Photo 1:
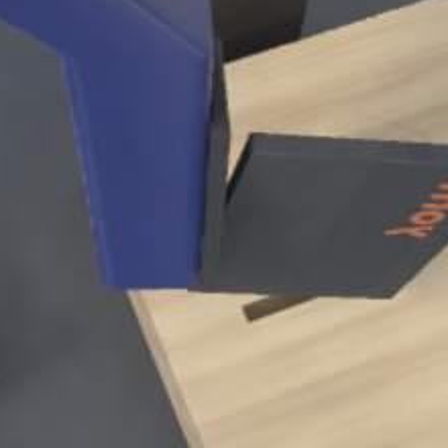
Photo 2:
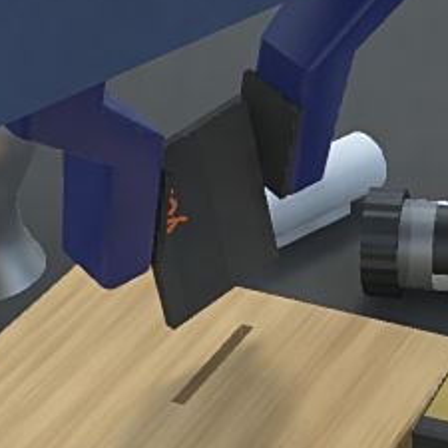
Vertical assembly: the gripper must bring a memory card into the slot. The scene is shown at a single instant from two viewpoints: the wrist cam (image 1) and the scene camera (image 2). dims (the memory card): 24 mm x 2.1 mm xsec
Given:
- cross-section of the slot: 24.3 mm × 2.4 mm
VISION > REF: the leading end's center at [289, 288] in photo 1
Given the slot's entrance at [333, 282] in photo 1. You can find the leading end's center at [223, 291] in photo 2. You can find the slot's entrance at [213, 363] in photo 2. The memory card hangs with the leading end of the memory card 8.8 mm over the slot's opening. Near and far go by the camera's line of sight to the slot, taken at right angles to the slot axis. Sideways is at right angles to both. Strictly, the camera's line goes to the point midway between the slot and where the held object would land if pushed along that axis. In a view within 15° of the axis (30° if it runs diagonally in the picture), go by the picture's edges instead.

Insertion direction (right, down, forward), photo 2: [0.06, 0.91, 0.41]
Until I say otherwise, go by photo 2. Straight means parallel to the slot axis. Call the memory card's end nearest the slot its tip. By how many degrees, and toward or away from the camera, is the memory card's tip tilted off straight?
4.0 degrees, away from the camera.
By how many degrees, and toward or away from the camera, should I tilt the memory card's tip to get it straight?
4.0 degrees, toward the camera.
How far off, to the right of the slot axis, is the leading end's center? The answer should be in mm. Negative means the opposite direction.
2.6
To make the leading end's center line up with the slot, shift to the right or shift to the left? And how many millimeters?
Left, 2.6 mm
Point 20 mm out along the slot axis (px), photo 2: [205, 258]
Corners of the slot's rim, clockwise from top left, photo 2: [241, 323], [254, 326], [183, 405], [170, 401]
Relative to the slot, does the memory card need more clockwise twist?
No.
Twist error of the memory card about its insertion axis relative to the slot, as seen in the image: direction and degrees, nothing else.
clockwise 20.0°
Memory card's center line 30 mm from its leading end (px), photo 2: [189, 140]
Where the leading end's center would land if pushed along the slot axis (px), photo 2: [227, 335]
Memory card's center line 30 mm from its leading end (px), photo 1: [382, 161]
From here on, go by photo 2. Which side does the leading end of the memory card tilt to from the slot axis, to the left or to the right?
Right
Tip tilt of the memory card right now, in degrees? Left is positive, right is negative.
-7.4°
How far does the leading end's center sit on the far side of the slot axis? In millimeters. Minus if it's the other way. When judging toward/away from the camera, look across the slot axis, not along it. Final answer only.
7.8
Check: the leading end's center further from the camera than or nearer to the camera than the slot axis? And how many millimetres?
Further, 7.8 mm
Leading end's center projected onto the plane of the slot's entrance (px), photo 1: [281, 315]
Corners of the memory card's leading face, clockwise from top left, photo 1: [186, 275], [388, 283], [390, 300], [187, 292]
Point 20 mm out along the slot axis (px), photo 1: [364, 207]
